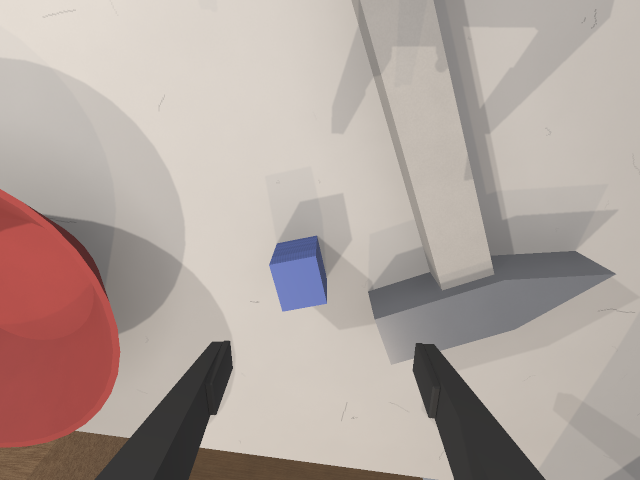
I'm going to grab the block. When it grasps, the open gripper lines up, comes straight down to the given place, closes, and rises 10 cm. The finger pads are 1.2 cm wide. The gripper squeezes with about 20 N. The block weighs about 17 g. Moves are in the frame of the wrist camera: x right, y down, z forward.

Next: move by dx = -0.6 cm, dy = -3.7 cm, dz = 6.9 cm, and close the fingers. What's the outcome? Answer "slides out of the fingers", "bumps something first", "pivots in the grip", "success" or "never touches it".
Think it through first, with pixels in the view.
Open fingertips: (252, 245) and (368, 246)
Their height above the table: 1.1 cm
Way in: clear.
The fingers overlap it by 2.0 cm from their tips.
Width at the pads: 2.3 cm
Once gripped, the pads press on it head-on.
Weight: about 17 g
Center of mass: (300, 271), 1.2 cm horizontally from the middle of where it's gripped
The pads can hold that.
Answer: success

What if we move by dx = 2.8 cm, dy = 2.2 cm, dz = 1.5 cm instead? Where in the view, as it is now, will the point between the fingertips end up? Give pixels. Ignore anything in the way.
(393, 398)

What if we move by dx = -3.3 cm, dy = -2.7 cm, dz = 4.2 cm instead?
(251, 267)

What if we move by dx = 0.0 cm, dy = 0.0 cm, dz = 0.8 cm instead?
(322, 348)

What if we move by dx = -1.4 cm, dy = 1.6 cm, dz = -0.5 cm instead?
(281, 408)
